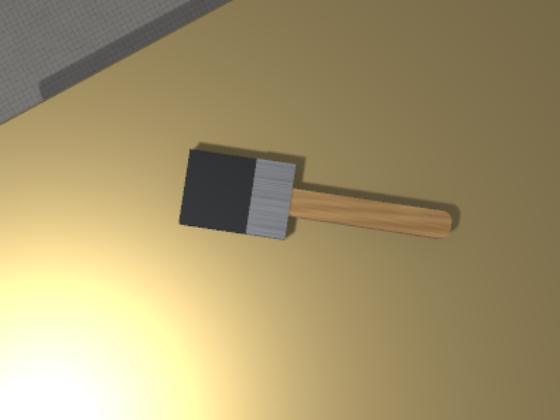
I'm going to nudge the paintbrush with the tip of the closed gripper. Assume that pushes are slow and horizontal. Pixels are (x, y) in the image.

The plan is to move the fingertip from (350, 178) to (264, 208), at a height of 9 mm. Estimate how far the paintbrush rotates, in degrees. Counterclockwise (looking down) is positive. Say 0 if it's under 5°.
0
